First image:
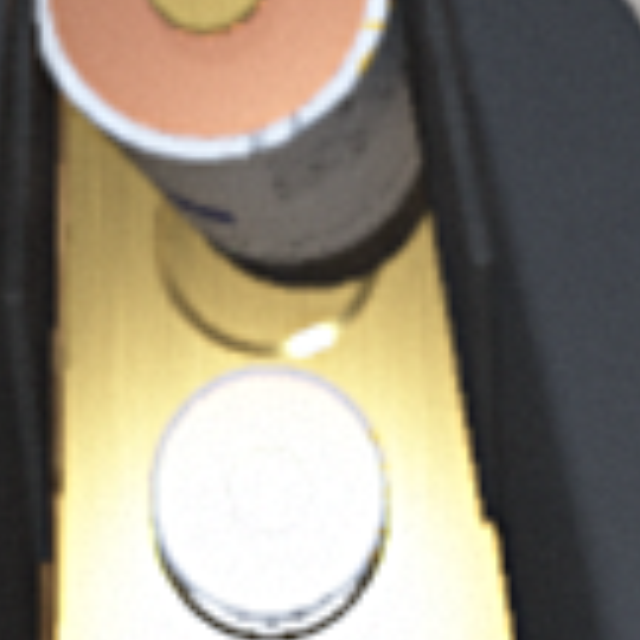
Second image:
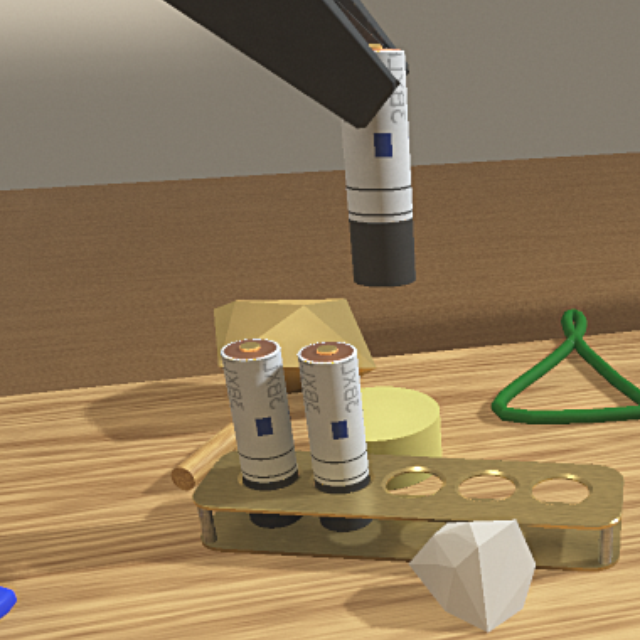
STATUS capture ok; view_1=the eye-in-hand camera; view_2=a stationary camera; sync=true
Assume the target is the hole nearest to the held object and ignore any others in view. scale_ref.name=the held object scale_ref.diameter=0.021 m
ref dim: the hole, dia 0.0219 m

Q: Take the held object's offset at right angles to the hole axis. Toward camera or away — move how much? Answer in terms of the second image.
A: 2.3 mm away from the camera.

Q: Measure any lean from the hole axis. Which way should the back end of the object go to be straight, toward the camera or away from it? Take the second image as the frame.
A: Toward the camera, by 5°.

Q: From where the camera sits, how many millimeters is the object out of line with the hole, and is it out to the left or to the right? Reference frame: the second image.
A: 4.9 mm, to the left
